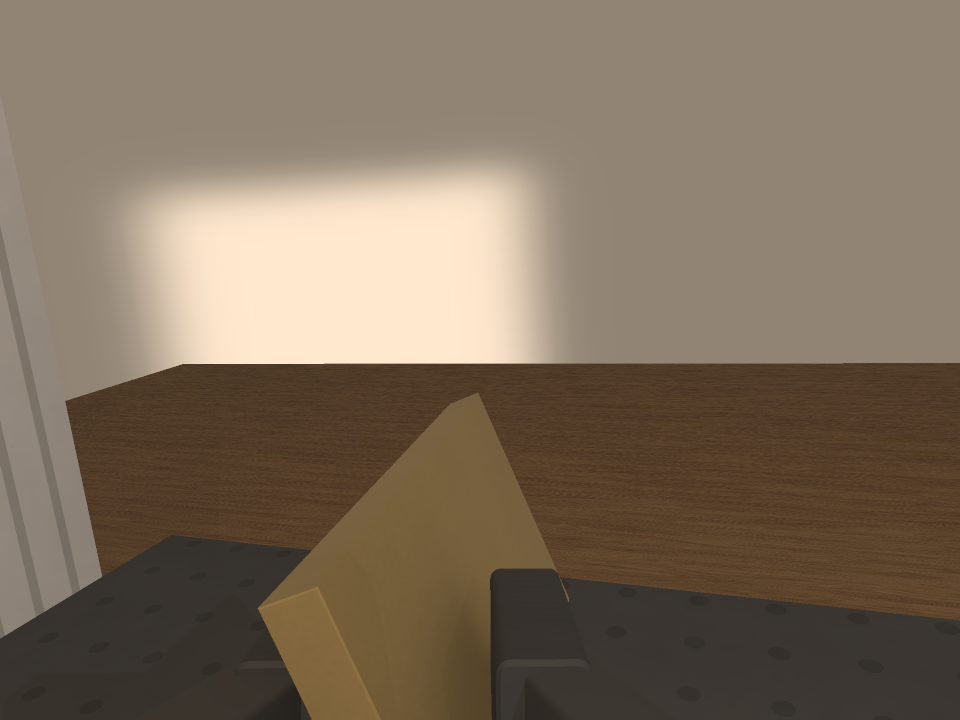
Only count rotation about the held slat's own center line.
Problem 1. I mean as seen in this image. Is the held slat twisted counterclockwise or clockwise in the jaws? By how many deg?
counterclockwise, 24°
